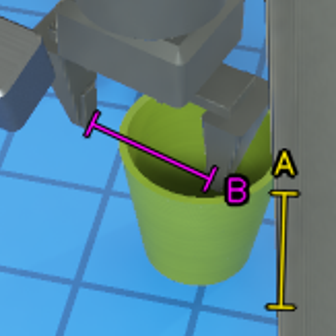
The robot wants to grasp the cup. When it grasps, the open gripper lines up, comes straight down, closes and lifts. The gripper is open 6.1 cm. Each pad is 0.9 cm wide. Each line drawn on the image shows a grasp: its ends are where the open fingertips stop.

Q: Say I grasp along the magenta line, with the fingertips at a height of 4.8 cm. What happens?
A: It's held firmly, and lifts cleanly.
